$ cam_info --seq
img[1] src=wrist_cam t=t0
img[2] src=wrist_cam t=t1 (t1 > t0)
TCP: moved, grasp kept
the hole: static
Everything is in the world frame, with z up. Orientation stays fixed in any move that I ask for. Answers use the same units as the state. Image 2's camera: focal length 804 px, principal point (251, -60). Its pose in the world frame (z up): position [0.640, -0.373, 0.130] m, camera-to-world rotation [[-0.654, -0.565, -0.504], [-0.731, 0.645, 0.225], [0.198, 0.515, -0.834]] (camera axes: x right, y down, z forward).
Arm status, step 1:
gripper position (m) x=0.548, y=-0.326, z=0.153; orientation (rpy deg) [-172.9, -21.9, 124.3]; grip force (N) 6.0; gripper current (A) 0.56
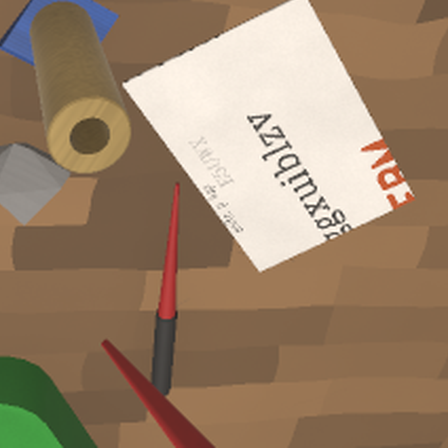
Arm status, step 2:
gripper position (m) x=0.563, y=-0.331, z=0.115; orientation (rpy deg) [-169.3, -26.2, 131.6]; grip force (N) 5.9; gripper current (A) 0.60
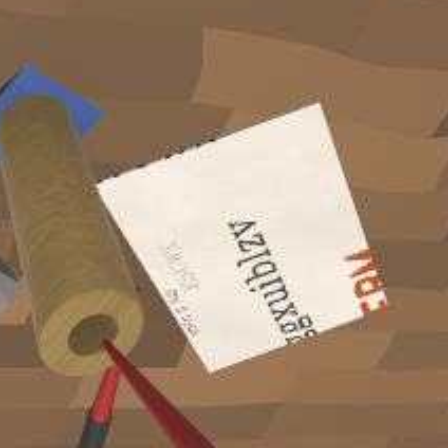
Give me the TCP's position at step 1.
x=0.548, y=-0.326, z=0.153
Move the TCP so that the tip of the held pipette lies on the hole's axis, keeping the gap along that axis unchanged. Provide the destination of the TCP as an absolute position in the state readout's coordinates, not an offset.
x=0.564, y=-0.330, z=0.115
